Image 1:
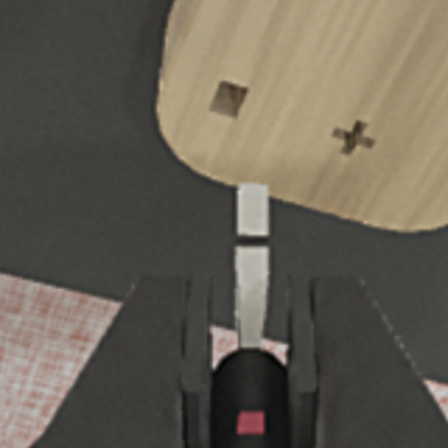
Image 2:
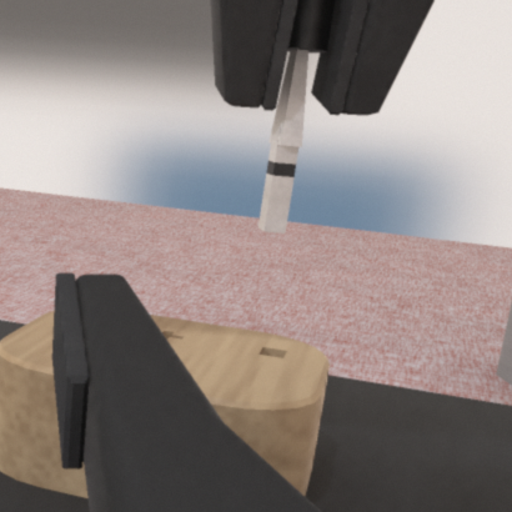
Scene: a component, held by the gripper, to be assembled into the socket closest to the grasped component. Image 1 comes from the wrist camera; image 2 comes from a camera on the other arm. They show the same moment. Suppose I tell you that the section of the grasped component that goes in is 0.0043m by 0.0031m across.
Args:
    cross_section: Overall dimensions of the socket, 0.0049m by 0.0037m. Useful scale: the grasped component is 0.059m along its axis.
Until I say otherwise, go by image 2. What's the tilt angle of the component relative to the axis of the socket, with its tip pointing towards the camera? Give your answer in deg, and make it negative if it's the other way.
+1
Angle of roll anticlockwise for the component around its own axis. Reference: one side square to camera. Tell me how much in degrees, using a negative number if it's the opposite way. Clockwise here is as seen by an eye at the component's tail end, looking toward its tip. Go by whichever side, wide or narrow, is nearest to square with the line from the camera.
+13
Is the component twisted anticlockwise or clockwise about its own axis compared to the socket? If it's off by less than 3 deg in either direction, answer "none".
anticlockwise
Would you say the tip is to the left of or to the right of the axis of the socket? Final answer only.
left
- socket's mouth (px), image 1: [228, 99]
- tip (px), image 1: [252, 198]
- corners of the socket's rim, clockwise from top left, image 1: [221, 79], [249, 88], [235, 119], [207, 110]
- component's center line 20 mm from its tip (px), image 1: [250, 335]
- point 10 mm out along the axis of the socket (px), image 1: [227, 148]
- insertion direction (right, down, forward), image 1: [0.00, -0.75, 0.66]
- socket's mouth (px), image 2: [273, 352]
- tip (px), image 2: [271, 230]
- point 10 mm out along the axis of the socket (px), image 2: [282, 289]
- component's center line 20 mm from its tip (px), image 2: [292, 92]
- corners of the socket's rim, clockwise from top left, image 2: [262, 346], [287, 350], [283, 358], [258, 354]
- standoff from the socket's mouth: 19 mm
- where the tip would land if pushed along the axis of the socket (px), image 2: [253, 350]
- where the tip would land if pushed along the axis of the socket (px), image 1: [252, 101]
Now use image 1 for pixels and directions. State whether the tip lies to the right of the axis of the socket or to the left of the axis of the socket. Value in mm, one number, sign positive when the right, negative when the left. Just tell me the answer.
+3
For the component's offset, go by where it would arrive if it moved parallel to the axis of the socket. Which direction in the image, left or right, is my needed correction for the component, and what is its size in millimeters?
Left, 3 mm
